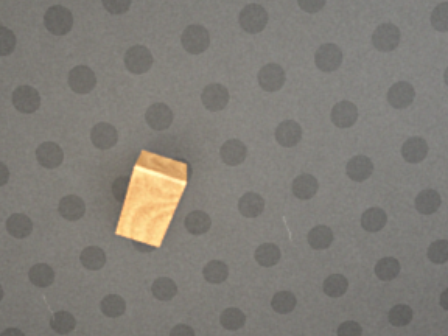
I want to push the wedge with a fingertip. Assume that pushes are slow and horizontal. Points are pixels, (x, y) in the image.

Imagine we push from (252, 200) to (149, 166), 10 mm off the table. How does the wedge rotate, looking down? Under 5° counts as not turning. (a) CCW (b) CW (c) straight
a
